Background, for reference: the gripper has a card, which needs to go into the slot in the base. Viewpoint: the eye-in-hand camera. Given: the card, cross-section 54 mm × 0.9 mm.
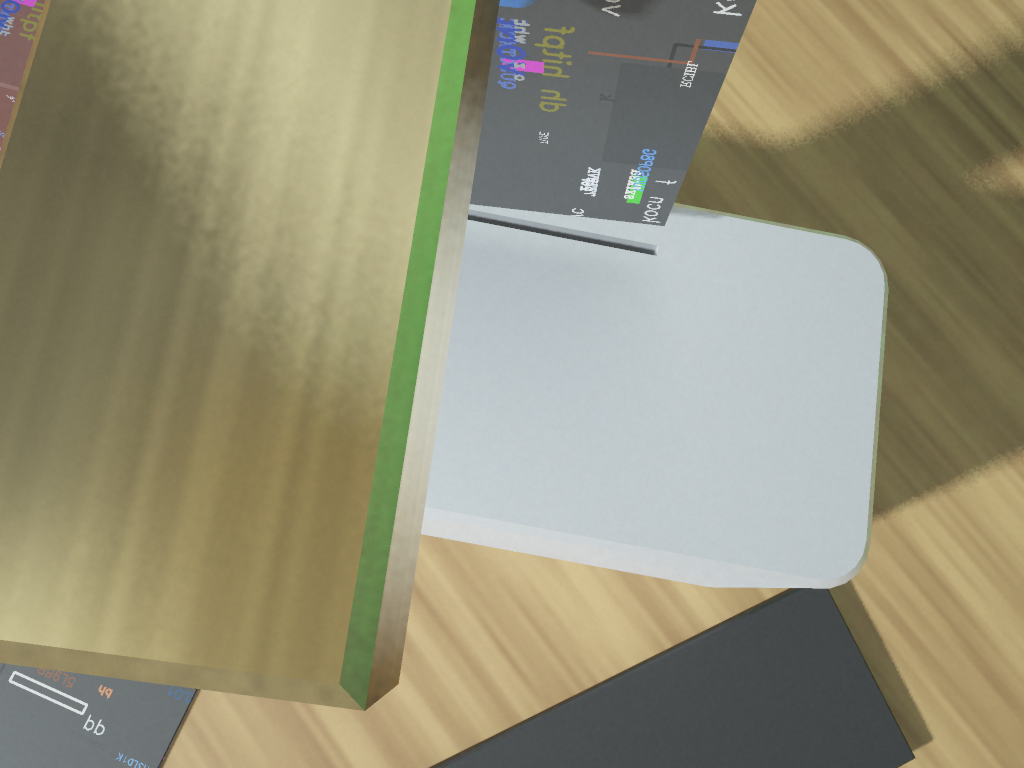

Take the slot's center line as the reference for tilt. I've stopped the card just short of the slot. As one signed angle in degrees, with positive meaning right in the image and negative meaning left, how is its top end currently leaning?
-3.7°
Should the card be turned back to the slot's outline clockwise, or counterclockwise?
clockwise
